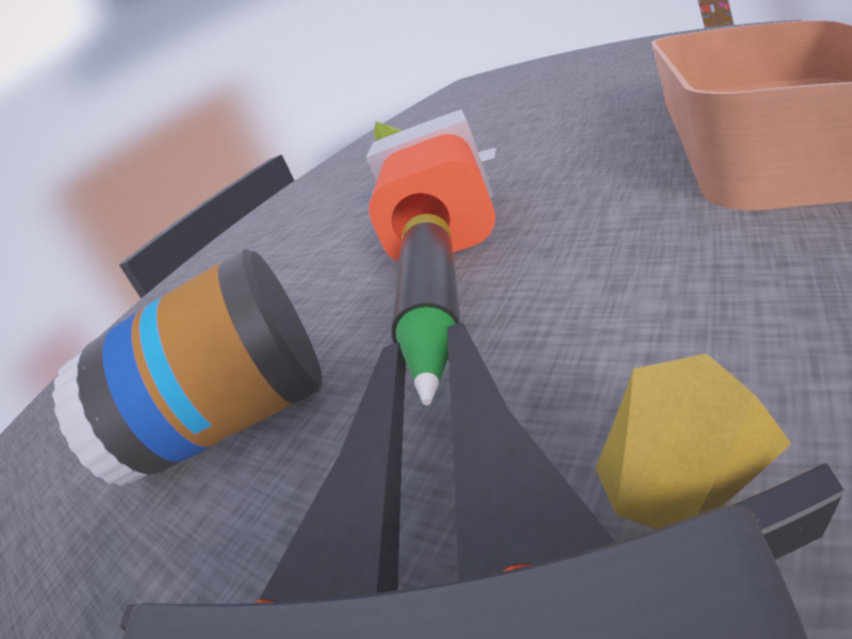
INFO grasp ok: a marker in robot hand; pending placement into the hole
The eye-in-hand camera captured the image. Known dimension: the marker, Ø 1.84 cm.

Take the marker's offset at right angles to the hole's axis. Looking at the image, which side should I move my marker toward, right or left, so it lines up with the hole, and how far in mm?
Left, 2.3 mm
